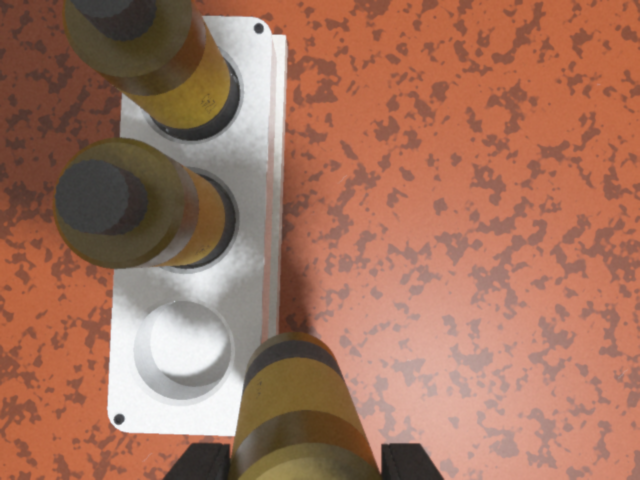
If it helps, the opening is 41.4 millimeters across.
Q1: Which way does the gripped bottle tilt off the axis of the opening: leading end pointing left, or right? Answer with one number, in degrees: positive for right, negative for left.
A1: -7

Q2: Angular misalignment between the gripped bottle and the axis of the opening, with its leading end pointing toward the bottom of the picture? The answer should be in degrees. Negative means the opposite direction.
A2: -7

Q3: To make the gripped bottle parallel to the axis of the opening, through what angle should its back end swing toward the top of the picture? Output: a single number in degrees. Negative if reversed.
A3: 7

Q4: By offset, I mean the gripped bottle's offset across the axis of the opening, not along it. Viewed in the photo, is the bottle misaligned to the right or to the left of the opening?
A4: Right

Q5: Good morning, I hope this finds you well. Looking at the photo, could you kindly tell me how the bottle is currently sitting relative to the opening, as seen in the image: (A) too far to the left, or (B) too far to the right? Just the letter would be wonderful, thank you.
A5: B

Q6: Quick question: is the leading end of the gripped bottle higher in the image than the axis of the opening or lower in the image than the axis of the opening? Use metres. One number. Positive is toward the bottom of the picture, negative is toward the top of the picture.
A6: 0.0083
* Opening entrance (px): (180, 351)
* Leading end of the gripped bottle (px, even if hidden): (292, 376)
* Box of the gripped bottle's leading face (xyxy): [250, 335, 333, 415]
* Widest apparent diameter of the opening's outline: 100 px
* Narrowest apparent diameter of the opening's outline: 98 px
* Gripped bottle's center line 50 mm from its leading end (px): (299, 446)
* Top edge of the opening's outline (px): (181, 301)
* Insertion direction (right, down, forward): [0.01, 0.04, 1.00]
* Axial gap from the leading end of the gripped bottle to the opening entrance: 0.0063 m
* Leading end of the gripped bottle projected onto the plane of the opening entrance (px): (293, 371)
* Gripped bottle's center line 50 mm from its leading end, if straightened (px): (279, 424)
